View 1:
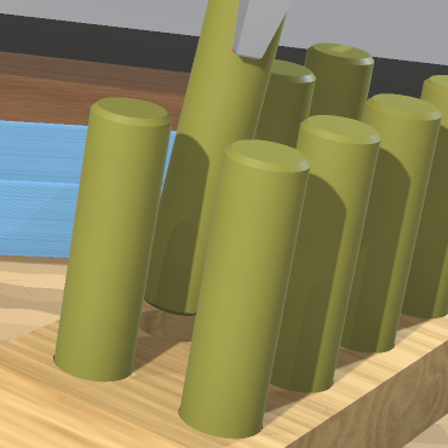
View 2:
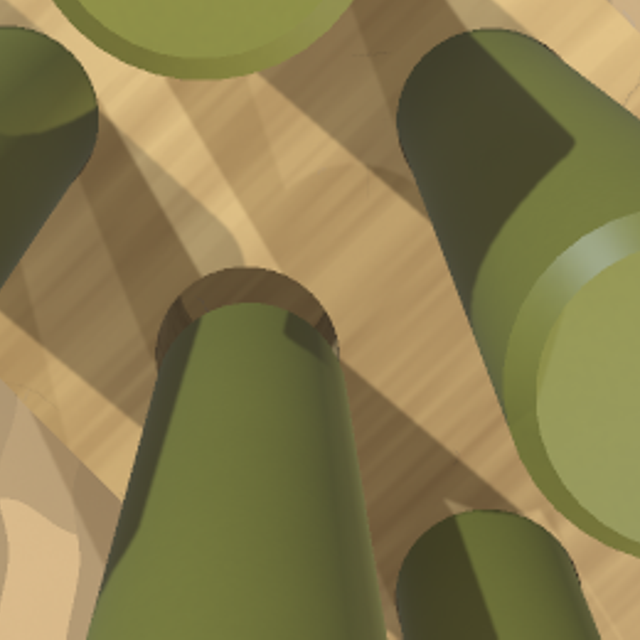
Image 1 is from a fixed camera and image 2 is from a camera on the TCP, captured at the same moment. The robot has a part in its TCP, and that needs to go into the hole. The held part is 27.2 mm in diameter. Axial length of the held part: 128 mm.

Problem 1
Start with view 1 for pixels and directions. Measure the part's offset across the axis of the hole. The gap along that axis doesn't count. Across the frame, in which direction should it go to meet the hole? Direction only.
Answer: right
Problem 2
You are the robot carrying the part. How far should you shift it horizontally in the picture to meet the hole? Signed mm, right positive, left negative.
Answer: +1.0 mm
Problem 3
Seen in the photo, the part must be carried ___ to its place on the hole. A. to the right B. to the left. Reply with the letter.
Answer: A
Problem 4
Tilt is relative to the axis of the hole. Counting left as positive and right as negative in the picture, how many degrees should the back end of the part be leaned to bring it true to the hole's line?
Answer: 4°
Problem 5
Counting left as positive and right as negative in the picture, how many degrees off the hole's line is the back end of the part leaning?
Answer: -4°
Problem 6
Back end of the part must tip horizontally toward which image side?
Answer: Left
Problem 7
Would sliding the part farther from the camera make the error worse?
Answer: No
